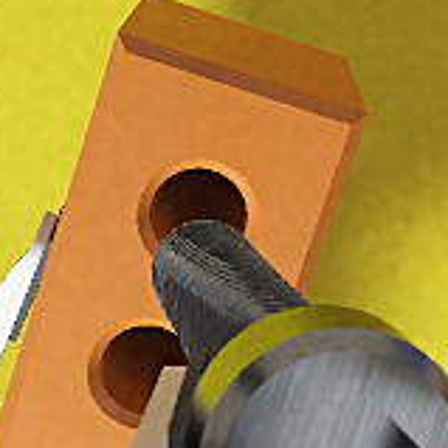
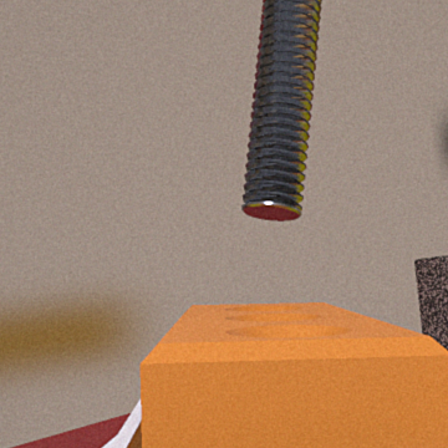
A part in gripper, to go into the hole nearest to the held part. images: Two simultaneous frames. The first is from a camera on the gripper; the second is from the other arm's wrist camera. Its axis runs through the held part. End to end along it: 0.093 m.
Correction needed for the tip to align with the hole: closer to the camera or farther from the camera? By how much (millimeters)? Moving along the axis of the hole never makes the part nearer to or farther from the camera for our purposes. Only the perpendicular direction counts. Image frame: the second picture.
0.7 mm farther
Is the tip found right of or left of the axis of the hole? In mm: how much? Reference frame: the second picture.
2.2 mm right
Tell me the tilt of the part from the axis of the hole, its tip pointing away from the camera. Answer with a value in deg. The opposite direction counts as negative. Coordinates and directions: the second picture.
-9
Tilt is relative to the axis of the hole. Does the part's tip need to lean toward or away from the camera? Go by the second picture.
It needs to lean away from the camera.
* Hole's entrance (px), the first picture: (198, 218)
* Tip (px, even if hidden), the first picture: (203, 269)
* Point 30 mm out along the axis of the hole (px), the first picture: (189, 272)
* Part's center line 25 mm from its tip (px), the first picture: (227, 305)
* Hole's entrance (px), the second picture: (264, 308)
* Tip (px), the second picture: (271, 213)
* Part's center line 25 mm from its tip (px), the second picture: (280, 120)
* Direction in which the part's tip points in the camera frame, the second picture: [-0.10, 0.99, -0.14]
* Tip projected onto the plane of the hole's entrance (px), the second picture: (272, 308)
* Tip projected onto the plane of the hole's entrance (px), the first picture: (209, 227)
